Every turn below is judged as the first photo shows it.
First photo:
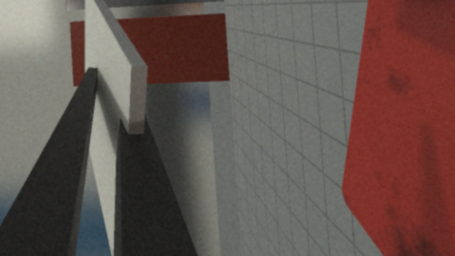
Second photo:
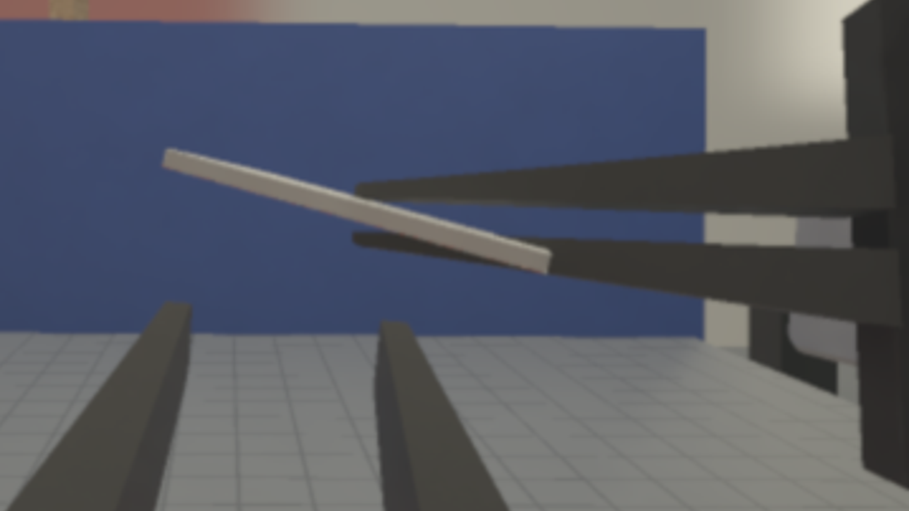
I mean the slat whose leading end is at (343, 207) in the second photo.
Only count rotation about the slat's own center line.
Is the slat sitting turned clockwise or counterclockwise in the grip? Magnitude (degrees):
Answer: Counterclockwise, 14°
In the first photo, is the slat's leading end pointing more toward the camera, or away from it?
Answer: Away
